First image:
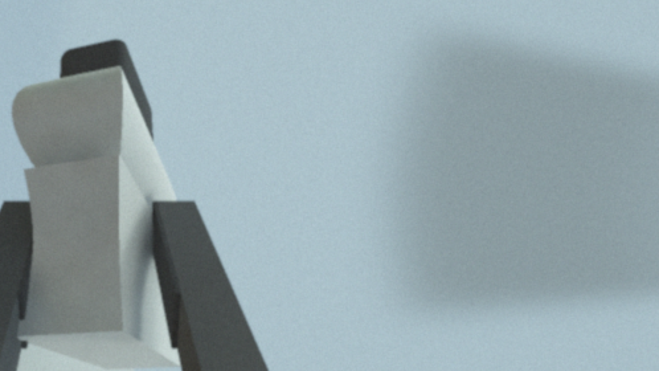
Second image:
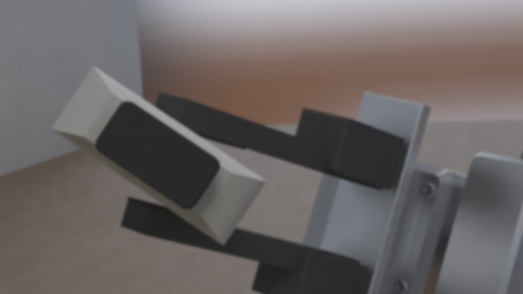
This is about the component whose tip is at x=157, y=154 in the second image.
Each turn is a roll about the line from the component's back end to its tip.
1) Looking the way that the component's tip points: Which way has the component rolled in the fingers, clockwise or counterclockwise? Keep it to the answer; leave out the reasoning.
Counterclockwise
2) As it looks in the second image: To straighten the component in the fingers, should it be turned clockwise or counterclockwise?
Counterclockwise
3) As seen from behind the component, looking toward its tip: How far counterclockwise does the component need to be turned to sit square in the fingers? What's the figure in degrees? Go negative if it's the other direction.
-18
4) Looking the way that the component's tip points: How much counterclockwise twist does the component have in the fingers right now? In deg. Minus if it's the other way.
18
